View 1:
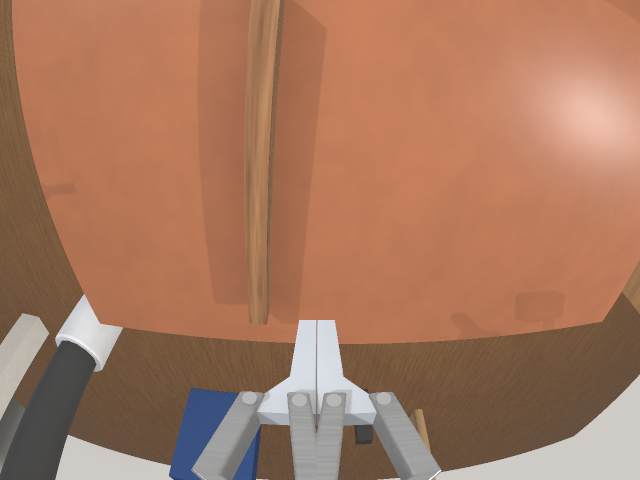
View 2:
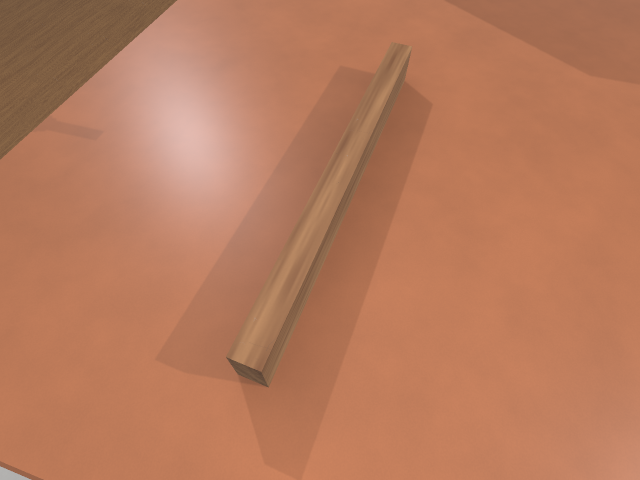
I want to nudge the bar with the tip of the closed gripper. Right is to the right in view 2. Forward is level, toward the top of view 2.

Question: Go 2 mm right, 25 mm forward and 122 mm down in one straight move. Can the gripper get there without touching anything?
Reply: Yes.
